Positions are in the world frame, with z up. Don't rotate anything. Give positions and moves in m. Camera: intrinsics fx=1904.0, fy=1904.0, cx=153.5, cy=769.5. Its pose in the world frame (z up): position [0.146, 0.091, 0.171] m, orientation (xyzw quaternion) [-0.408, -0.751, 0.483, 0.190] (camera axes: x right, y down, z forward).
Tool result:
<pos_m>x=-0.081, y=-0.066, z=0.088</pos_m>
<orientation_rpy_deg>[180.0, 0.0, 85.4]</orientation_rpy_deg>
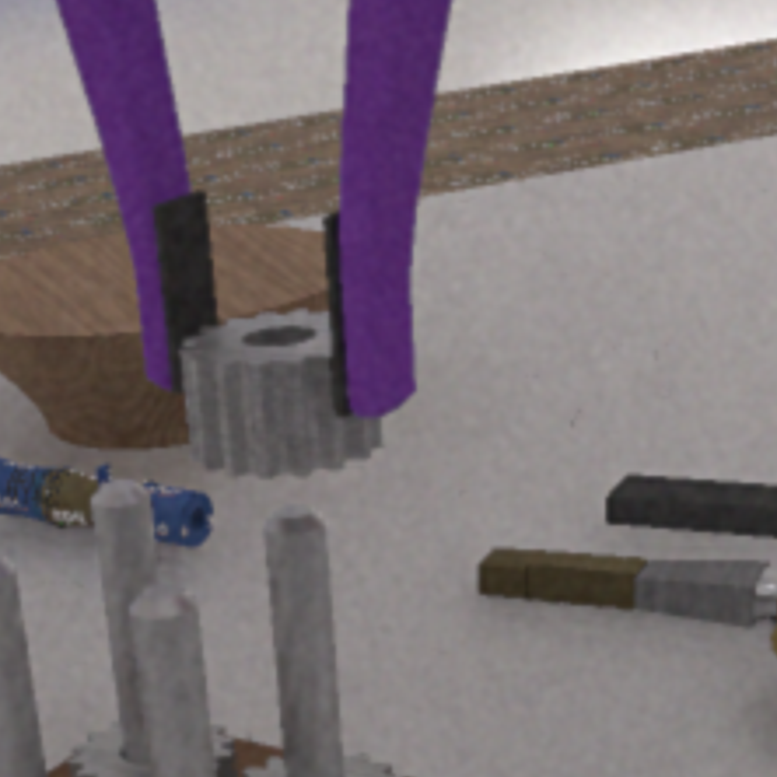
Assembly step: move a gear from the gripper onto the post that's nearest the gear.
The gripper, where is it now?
x=-0.081, y=-0.066, z=0.088
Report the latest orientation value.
[180.0, 0.0, 85.4]
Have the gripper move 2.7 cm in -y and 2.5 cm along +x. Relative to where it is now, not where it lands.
x=0.025, y=-0.027, z=0.000
